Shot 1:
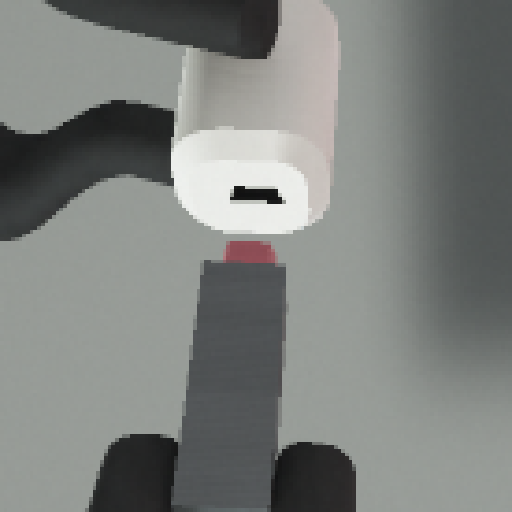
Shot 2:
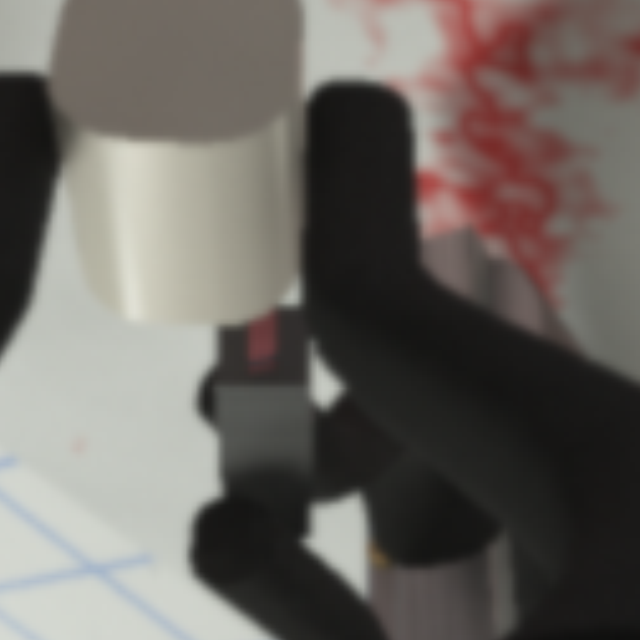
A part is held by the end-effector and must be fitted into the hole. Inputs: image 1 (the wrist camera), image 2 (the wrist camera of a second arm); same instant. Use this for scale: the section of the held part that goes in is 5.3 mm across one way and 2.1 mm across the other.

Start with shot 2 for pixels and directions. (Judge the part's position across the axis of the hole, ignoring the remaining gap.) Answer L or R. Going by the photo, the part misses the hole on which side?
R
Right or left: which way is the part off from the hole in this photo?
It's off to the right.
